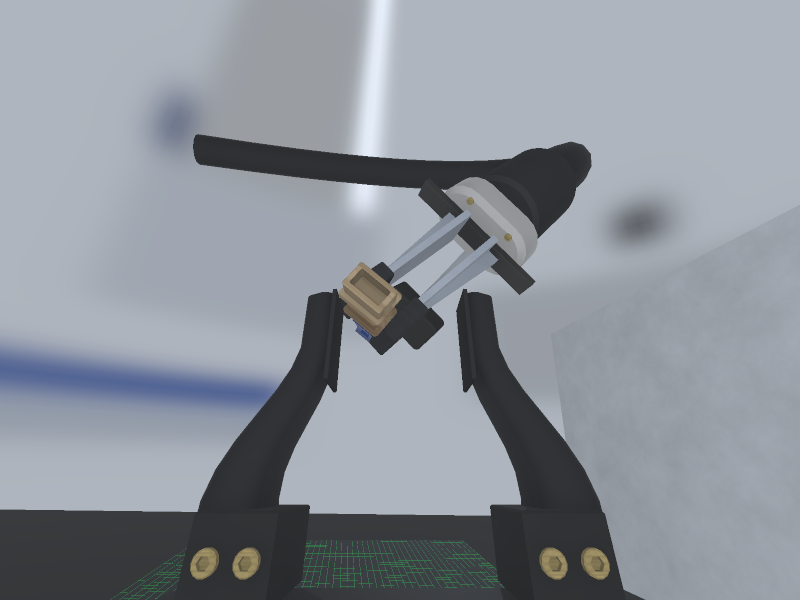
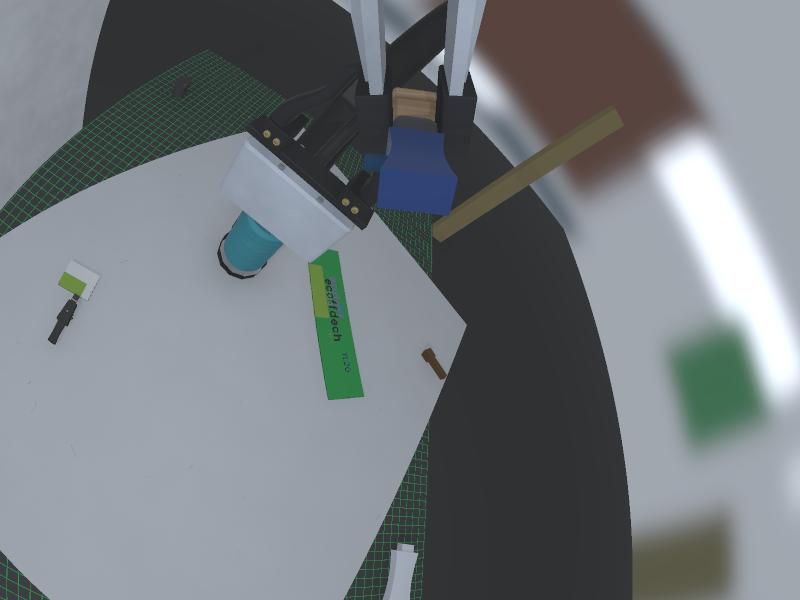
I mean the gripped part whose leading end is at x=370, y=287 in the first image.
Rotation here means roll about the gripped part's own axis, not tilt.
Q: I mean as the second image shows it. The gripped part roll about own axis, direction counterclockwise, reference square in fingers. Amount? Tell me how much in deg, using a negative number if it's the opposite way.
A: -7
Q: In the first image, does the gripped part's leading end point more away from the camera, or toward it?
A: toward
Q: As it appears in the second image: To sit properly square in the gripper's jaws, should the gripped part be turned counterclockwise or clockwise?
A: counterclockwise
